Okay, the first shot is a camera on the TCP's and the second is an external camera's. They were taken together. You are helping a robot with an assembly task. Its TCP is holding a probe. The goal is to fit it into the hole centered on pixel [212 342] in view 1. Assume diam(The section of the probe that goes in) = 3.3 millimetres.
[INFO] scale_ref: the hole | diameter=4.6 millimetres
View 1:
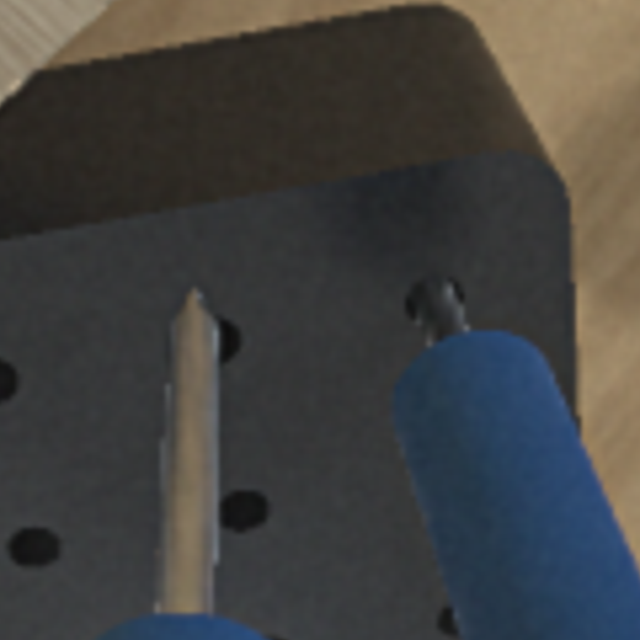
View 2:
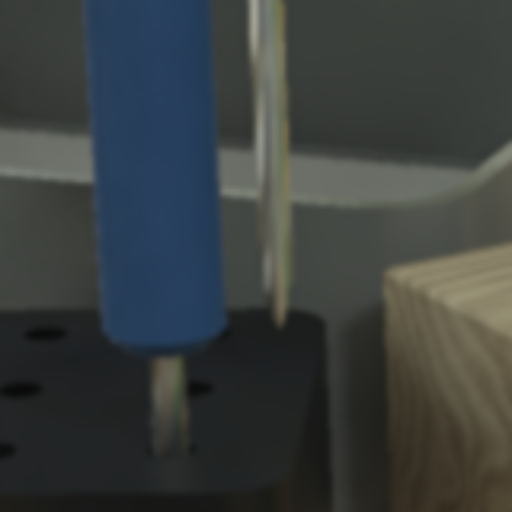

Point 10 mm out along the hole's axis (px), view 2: [186, 294]
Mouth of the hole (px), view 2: [191, 389]
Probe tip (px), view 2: [279, 326]
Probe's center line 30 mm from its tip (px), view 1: [185, 592]
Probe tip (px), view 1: [194, 291]
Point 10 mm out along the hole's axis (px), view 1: [227, 421]

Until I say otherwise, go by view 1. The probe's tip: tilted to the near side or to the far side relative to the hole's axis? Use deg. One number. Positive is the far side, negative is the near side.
-1
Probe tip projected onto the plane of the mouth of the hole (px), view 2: [281, 386]
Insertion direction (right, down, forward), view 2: [0.01, 0.94, 0.35]
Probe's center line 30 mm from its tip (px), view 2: [266, 27]

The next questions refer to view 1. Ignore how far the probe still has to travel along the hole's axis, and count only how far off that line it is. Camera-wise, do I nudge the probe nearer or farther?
farther
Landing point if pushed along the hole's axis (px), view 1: [185, 244]

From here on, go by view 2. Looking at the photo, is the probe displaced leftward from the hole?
No

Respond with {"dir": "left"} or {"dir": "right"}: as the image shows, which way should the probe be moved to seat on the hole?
{"dir": "left"}

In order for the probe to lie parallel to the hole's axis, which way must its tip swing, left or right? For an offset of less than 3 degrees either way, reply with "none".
none
